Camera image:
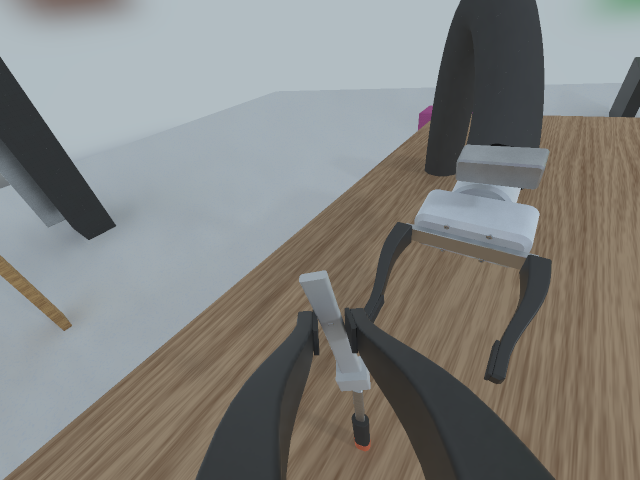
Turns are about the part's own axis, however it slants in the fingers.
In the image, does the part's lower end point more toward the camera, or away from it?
Away

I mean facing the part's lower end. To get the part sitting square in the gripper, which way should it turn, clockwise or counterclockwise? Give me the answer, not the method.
Clockwise

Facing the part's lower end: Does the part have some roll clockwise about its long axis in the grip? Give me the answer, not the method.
No
